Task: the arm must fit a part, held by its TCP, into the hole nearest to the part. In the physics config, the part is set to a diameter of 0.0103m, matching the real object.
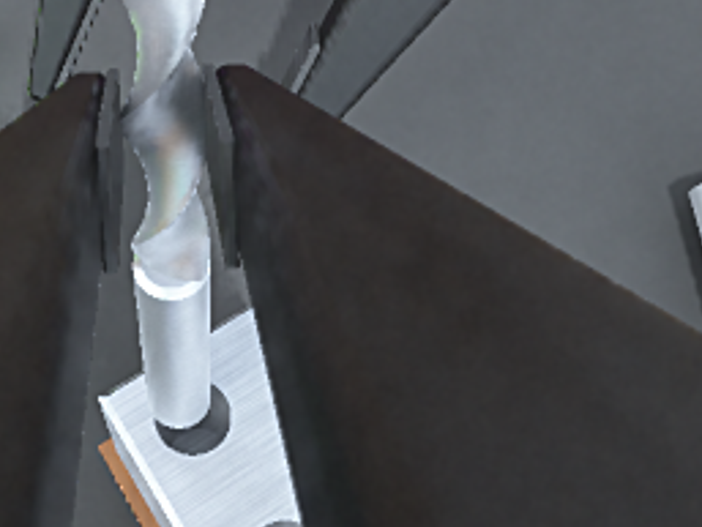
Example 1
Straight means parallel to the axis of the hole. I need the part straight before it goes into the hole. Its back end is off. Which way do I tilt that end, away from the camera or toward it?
Toward the camera.

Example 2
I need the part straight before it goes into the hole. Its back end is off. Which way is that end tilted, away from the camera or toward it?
Away from the camera.

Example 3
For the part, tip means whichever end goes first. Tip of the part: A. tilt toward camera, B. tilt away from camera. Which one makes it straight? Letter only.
B

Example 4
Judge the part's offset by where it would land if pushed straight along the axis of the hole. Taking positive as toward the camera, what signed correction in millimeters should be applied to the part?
+1 mm

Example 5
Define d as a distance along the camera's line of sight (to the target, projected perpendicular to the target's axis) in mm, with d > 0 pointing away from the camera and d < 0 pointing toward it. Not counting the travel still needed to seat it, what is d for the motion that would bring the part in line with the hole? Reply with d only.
-1

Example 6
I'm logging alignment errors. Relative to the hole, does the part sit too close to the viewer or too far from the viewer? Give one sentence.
It sits too far from the viewer.

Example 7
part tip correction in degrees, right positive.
3

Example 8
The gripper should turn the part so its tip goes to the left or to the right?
So the tip goes to the right.

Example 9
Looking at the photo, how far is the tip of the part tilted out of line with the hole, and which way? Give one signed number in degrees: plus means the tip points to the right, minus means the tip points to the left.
-3°

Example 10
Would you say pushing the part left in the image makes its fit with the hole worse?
Yes

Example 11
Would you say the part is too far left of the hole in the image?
Yes
